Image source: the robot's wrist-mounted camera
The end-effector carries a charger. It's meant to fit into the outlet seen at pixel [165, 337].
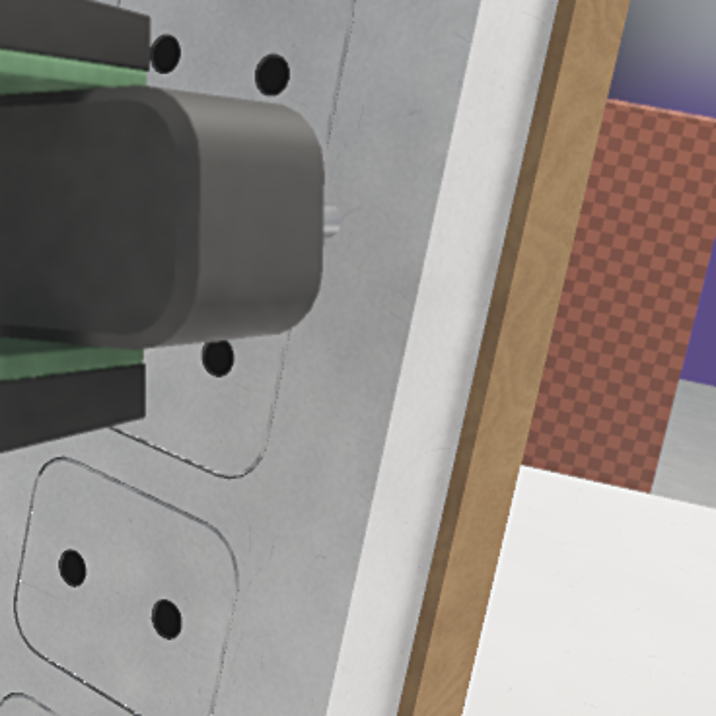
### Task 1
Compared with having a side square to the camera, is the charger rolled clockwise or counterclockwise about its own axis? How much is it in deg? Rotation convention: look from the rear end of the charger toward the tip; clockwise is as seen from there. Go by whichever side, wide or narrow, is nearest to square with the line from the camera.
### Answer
0°
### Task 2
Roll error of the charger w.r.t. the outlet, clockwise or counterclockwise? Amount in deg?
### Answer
Counterclockwise, 12°
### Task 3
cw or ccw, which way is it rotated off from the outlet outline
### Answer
ccw
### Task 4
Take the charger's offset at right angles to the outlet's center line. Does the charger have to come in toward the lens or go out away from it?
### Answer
out
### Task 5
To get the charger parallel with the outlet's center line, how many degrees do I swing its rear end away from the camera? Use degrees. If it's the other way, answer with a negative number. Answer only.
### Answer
0
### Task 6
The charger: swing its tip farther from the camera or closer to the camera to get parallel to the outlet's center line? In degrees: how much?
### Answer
0°
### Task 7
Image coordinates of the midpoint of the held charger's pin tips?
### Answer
(261, 219)
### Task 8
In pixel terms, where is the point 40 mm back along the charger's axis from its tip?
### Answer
(30, 216)
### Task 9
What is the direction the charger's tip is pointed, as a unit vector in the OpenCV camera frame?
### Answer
[0.62, -0.01, 0.78]
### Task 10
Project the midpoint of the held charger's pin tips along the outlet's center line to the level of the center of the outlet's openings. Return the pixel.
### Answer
(315, 220)
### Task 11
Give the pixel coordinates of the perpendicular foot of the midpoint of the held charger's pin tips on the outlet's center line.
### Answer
(108, 343)
